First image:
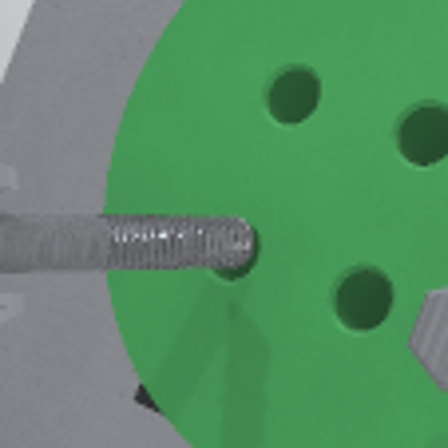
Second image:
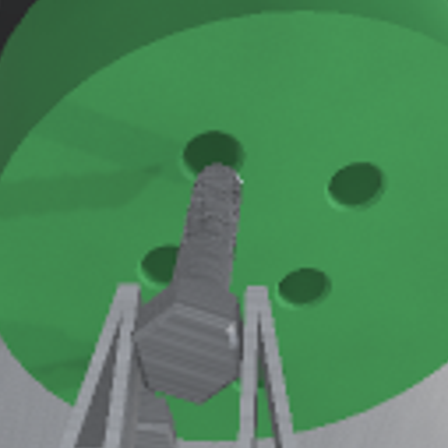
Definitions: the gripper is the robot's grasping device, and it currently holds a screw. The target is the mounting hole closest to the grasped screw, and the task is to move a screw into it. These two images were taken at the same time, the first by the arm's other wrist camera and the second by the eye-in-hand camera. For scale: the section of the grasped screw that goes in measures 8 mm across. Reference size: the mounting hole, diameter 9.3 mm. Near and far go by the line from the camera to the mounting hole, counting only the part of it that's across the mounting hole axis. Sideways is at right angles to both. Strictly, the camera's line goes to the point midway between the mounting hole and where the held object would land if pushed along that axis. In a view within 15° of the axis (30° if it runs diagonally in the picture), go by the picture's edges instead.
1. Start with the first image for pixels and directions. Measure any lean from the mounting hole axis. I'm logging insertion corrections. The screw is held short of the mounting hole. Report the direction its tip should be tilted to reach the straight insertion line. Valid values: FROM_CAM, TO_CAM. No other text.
FROM_CAM
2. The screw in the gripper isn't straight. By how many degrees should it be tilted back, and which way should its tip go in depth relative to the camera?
11°, tip away from the camera
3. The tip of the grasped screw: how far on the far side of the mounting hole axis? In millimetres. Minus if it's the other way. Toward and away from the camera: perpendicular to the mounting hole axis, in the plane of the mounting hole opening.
-2.6
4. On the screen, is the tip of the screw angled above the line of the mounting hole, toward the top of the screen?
Yes
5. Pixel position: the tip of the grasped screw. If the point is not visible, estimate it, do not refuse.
(236, 241)
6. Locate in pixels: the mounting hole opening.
(230, 250)
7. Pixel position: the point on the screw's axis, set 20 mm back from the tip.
(135, 242)
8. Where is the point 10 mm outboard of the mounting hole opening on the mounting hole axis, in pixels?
(197, 237)
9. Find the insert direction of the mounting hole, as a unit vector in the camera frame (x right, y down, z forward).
[0.43, 0.18, 0.89]
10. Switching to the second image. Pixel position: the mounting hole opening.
(211, 158)
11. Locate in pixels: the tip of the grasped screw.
(218, 186)
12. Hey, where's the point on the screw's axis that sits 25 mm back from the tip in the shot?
(206, 253)
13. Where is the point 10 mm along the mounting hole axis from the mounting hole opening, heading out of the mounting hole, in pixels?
(220, 197)
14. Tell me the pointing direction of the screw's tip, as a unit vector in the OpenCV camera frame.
[0.02, -0.49, 0.87]
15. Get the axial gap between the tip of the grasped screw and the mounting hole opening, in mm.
3.4
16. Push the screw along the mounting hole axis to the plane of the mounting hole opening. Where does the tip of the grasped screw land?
(215, 173)
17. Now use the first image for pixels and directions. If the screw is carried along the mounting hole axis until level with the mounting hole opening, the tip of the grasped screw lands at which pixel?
(247, 246)
